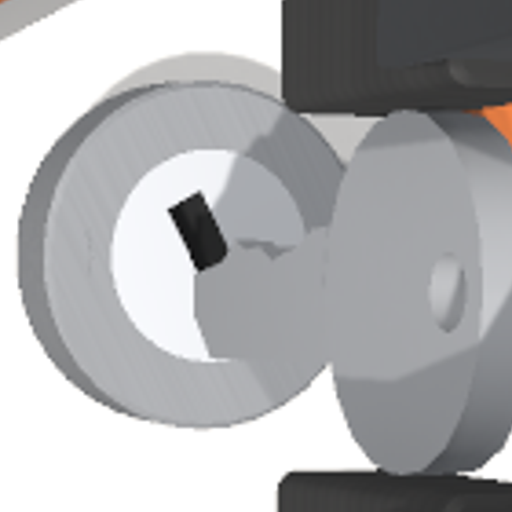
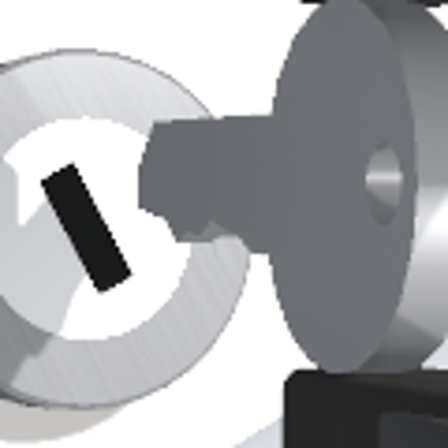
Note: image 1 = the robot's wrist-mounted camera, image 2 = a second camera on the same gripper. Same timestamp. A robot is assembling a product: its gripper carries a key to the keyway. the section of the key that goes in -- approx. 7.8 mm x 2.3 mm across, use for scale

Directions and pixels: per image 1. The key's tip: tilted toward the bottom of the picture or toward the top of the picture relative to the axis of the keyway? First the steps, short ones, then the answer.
Tip at (210, 294)
30 mm back along its center line: (420, 292)
If it were straight, that would be at (431, 317)
The difference has a component of 23.5 px toward the top of the picture
At about 19.1 px/mm, that's 23.5 / 19.1 = 1.2 mm
Its rear end leans asin(1.2 / 30) = 2° that way, so its tip points toward the bottom of the picture
Final answer: Down
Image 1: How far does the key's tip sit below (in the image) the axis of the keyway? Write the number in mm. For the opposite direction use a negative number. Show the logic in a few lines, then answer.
Tip at (210, 294), keyway at (210, 255)
Gap along the axis ≈ 5.9 mm
Pushed straight in, it lands at (174, 290)
Its miss has a component of 38.1 px toward the bottom of the picture
Scale that way ≈ 15.41 px/mm
Offset = 38.1 / 15.41 = 2.5 mm
Final answer: 2.5
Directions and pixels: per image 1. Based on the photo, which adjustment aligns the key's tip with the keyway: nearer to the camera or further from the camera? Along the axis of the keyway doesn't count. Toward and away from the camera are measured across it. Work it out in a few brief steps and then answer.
Image 1: tip at (210, 294), keyway at (210, 255)
Image 2: tip at (154, 187), keyway at (86, 228)
Let g be the gap along the axis, d the offset away from image 1's camera, and s the offset downward in image 1
s ≈ 2.5 mm
In image 1 it looks 0.1 mm out along the axis: 0.39 g + 0.92 d - 0.02 s = 0.1
In image 2 it looks 4.4 mm out along the axis: 0.3 g - 0.94 d + 0.16 s = 4.4
Solving: g = 5.9 mm, d = -2.4 mm
Final answer: Further
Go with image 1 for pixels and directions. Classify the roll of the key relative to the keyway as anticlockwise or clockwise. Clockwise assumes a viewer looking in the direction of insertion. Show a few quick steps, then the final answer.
Across its tip, its midline runs from (210, 313) to (210, 275)
Matched to the keyway, that would run from (218, 310) to (202, 277)
So it's rolled about 29° clockwise
Final answer: Clockwise
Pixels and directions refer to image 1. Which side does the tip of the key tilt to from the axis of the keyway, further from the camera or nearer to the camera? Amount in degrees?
1 degree further
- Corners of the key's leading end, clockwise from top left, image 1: (193, 275), (227, 276), (227, 313), (193, 313)
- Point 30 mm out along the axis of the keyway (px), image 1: (422, 270)
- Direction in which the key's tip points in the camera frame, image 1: [-0.36, 0.00, 0.93]
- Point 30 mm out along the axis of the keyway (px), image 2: (259, 210)
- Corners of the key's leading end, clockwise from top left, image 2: (136, 168), (171, 168), (171, 207), (136, 206)
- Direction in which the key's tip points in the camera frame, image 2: [-0.36, 0.00, 0.93]
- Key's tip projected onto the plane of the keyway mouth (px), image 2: (123, 192)
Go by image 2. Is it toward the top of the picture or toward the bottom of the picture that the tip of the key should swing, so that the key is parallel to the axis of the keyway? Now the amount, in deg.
3 degrees down
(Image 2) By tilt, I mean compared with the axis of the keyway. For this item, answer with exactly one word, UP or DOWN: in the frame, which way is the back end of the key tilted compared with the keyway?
DOWN
